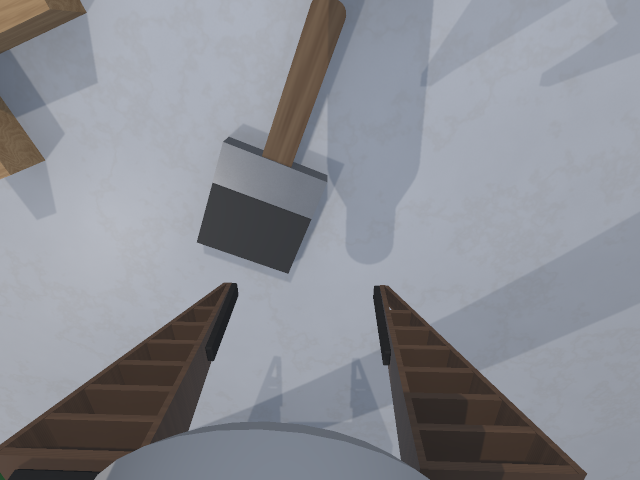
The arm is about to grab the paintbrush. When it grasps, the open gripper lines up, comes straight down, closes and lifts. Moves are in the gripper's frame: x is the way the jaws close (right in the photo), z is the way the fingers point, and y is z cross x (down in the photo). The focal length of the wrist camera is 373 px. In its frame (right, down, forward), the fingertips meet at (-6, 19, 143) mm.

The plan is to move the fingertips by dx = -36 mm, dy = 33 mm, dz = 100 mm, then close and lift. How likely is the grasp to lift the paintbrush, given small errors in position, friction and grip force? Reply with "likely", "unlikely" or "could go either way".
unlikely

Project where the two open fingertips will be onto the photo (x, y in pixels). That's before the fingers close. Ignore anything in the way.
(223, 239) and (301, 240)

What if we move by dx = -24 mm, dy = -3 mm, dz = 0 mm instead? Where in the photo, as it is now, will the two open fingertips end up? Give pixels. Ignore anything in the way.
(174, 281) and (309, 284)

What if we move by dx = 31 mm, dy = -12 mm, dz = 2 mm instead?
(318, 260) and (458, 263)
